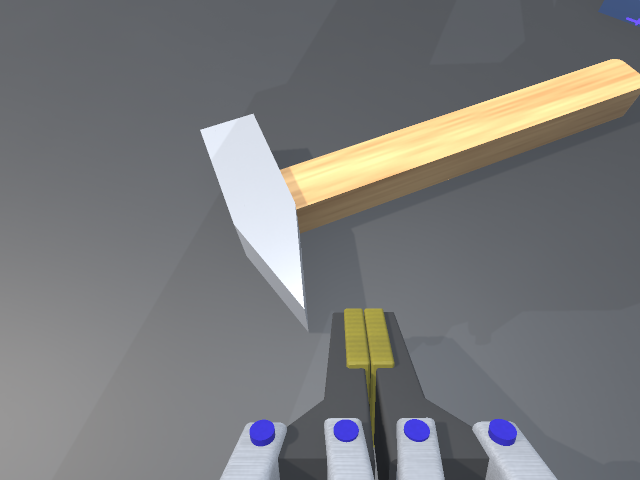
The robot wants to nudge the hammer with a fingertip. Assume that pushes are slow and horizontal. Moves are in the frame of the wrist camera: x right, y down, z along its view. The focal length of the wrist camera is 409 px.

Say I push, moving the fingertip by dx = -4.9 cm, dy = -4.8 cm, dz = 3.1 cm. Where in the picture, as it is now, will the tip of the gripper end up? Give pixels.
(218, 193)

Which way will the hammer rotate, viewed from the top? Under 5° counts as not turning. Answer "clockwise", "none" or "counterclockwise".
clockwise
